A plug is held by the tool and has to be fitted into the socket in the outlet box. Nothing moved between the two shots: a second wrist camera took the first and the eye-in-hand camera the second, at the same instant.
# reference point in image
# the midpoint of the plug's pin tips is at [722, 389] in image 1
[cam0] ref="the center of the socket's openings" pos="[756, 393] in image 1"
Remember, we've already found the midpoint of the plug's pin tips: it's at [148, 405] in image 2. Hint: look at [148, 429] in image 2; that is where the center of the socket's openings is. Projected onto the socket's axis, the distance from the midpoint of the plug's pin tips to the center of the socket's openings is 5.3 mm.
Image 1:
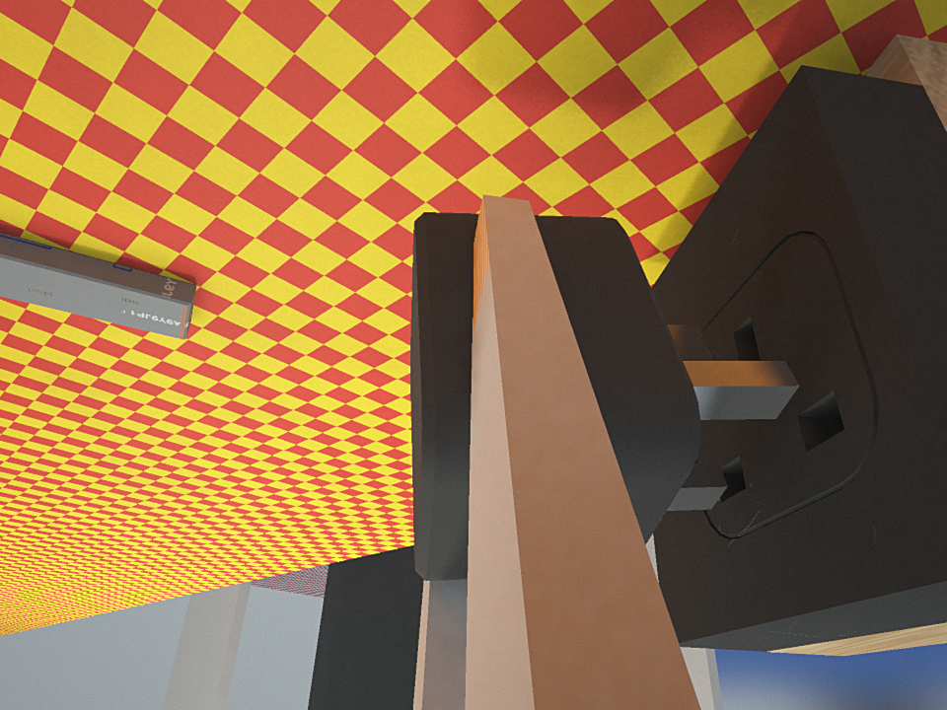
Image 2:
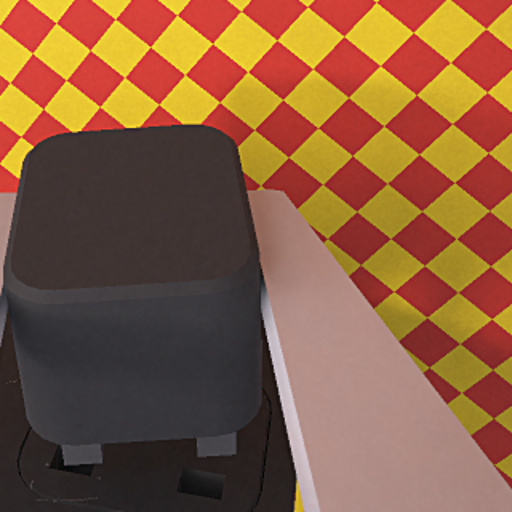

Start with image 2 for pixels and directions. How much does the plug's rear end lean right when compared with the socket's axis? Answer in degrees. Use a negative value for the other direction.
-4

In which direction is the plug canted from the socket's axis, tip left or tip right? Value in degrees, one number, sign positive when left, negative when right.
-4

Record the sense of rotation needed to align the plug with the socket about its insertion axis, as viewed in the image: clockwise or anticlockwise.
clockwise

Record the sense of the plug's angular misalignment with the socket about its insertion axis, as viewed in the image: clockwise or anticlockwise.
anticlockwise

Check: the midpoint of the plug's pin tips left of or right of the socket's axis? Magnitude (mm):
0.0 mm

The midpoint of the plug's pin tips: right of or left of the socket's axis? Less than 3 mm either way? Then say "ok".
ok

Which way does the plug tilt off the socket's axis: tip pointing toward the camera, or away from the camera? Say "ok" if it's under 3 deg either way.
away

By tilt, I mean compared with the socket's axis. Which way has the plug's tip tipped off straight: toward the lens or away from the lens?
Away from the lens, by 5°.
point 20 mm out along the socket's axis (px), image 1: [626, 379]
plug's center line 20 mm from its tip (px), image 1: [589, 390]
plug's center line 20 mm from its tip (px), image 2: [140, 318]
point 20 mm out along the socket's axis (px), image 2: [148, 337]
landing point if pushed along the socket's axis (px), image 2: [148, 429]
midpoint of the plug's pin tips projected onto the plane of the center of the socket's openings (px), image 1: [756, 392]
